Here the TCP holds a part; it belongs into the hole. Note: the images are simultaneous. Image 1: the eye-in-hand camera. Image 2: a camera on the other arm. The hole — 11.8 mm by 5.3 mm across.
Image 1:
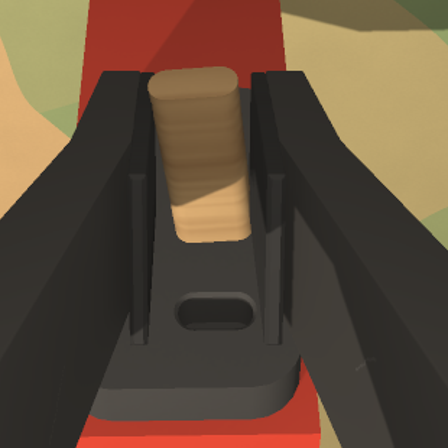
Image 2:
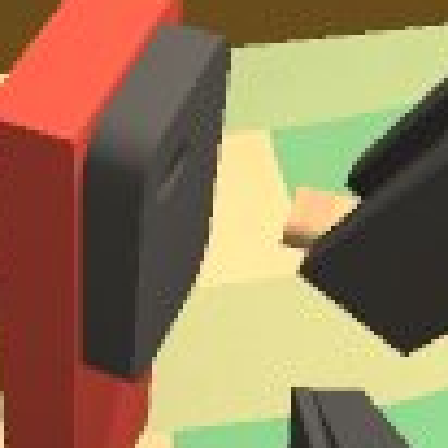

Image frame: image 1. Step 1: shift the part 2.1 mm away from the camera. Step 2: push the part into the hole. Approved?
No. That move goes the wrong way. Swing the part's tail end 4° right, pivoting on its tip. Shift the part 2.1 mm toward the camera. Then push it straight in.
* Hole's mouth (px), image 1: (215,310)
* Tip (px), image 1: (214,226)
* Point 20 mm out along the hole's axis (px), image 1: (213,237)
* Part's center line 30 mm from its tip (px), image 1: (194,91)
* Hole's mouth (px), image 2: (174,168)
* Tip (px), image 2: (290,214)
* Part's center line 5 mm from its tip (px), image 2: (322,222)
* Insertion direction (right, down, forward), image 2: [-0.89, -0.33, 0.30]
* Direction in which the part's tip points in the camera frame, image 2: [-0.93, -0.28, 0.26]
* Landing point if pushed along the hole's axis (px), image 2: (173,178)
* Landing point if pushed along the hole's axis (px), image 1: (216,298)
